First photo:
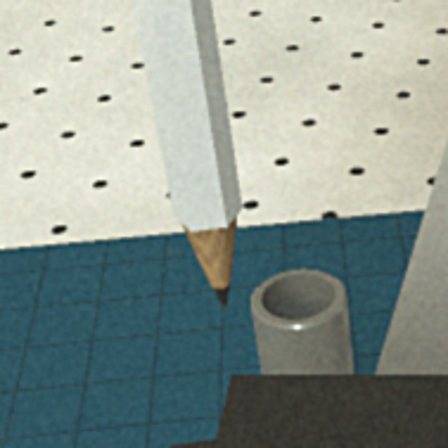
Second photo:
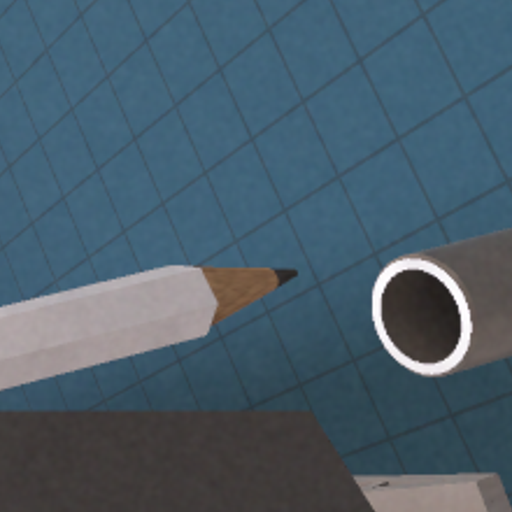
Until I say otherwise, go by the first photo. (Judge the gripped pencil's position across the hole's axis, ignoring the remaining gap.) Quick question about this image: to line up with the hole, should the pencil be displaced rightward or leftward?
It should be displaced rightward.
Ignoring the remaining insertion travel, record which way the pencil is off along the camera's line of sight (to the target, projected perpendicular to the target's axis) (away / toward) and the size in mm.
Toward, 6.5 mm
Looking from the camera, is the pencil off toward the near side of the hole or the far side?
Near side
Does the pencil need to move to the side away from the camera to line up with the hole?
Yes
